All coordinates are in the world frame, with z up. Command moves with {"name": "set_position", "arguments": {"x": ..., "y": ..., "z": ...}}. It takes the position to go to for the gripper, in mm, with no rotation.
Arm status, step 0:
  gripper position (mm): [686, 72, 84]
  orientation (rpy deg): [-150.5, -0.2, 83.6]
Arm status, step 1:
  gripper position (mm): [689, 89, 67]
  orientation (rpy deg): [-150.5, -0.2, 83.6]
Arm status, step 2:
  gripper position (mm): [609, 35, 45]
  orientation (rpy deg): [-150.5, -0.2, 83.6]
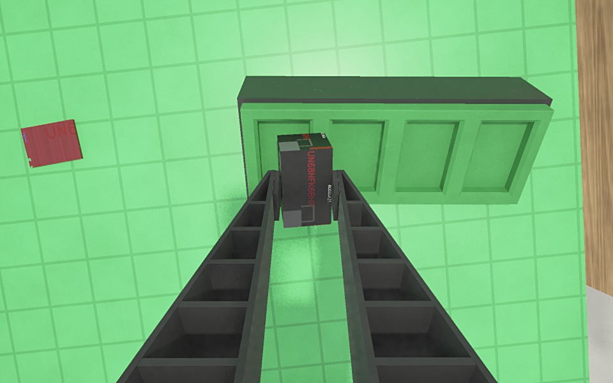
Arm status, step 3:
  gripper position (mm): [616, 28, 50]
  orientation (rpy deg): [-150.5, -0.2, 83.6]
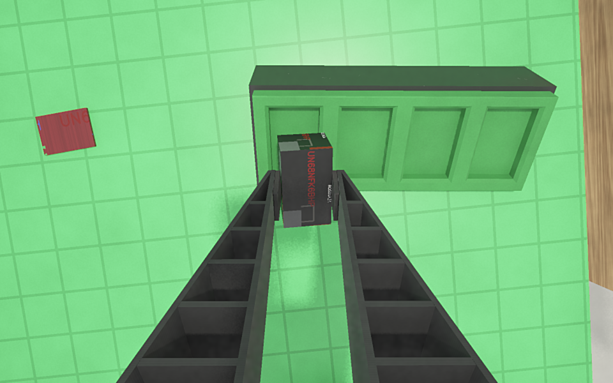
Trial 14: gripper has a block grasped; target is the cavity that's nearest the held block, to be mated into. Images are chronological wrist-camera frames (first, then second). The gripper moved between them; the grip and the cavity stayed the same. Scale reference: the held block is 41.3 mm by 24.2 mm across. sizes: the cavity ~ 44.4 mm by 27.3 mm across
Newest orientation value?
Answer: [-150.5, -0.2, 83.6]
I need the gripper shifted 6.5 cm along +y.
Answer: {"name": "set_position", "arguments": {"x": 616, "y": 93, "z": 50}}
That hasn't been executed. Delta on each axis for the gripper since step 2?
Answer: [7, -7, 5]
